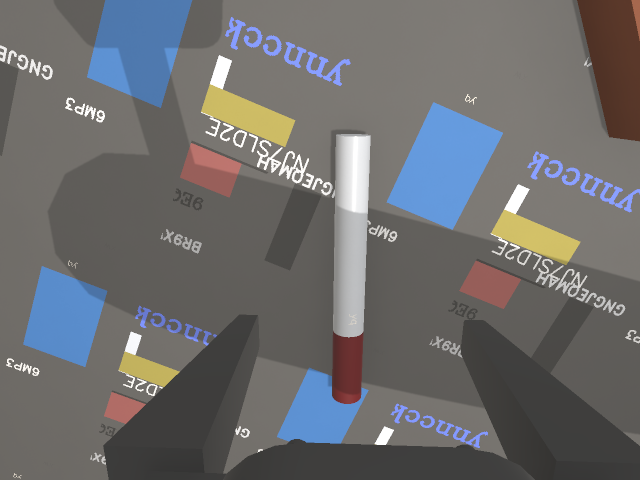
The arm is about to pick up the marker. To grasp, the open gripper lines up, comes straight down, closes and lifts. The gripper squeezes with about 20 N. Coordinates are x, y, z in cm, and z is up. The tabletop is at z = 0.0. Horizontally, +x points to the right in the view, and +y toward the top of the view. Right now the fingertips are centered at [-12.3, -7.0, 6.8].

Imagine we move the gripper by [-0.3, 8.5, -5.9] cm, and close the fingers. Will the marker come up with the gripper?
No.

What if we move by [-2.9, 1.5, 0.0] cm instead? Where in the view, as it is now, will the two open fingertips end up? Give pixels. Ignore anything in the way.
[179, 294] and [385, 298]

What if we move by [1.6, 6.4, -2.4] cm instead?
[303, 154] and [503, 156]

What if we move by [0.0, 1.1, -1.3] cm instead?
[263, 290] and [456, 294]
